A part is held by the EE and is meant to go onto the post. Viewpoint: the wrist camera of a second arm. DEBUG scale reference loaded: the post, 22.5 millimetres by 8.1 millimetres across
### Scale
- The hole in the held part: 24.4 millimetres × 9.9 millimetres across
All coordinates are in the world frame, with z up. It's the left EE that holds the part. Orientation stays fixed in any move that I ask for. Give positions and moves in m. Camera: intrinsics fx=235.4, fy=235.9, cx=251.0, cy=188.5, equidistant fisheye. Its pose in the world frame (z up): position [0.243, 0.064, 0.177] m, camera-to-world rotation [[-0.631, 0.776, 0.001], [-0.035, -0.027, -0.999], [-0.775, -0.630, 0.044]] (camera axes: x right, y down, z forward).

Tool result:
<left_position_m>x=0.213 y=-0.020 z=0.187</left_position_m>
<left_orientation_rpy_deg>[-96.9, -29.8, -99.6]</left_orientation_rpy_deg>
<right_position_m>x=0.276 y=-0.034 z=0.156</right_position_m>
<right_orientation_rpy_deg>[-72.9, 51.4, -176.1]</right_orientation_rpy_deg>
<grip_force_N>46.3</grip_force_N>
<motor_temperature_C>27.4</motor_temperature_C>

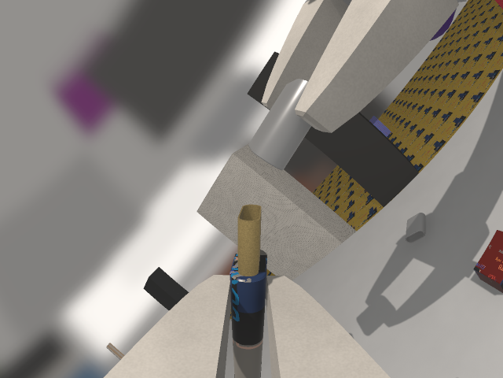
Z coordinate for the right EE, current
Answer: 0.156 m

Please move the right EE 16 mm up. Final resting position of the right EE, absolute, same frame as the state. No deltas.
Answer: x=0.276 y=-0.034 z=0.172
